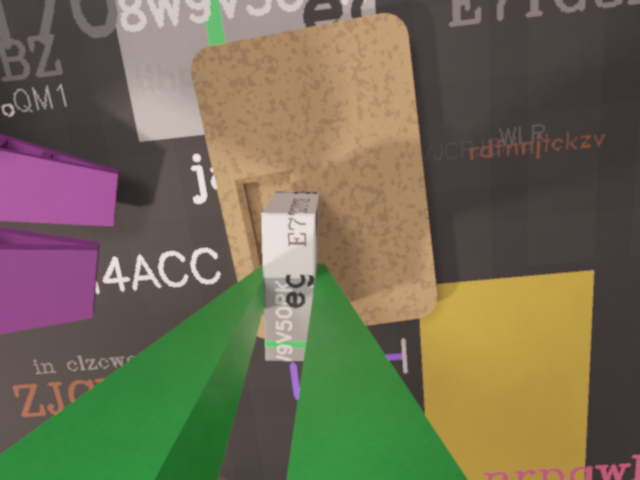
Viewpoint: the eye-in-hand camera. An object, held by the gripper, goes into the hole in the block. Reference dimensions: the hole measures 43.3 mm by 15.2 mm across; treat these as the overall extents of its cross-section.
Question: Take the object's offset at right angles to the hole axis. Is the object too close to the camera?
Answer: No.
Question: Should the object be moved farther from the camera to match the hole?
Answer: No
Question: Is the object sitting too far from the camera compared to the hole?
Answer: Yes
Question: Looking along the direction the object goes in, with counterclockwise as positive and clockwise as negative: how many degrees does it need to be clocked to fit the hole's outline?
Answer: 10°
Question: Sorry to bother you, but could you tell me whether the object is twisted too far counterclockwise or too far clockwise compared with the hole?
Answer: Clockwise
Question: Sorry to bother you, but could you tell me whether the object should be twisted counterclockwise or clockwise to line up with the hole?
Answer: Counterclockwise
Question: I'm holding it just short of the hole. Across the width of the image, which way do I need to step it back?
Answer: To the left.
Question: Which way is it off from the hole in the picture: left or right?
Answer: Right
